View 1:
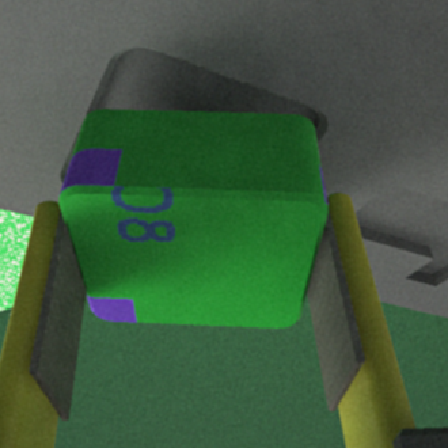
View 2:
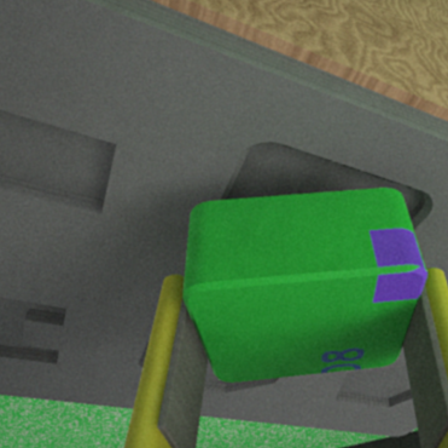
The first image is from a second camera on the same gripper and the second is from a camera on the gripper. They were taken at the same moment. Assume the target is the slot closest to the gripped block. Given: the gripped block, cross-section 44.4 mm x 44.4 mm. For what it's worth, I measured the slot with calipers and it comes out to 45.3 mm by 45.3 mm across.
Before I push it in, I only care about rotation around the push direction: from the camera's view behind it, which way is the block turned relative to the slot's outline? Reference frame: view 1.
Counterclockwise

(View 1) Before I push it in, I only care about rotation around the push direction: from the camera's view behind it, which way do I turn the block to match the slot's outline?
Clockwise

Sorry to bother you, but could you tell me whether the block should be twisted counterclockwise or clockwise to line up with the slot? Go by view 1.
Clockwise

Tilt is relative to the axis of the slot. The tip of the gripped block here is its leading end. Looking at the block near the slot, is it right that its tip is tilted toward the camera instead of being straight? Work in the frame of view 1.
No

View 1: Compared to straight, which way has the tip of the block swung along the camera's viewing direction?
Away from the camera

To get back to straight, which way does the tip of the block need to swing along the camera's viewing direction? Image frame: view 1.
Toward the camera

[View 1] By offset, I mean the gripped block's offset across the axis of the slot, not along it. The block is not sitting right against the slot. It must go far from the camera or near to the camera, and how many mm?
Near to the camera, by 1.7 mm.

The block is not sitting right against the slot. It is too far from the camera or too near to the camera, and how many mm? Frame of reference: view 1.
Too far from the camera, by 1.7 mm.

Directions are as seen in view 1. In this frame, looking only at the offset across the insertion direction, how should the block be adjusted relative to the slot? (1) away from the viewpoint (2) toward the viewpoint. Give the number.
2

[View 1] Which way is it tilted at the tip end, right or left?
right

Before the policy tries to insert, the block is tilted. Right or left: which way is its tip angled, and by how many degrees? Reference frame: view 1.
Right, 3 degrees

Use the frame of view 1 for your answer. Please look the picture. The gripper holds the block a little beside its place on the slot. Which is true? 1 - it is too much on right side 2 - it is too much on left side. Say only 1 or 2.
1

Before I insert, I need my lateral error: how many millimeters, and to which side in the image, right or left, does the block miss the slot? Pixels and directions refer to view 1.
2.5 mm, right

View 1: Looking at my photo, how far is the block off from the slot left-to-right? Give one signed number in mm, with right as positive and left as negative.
+2.5 mm
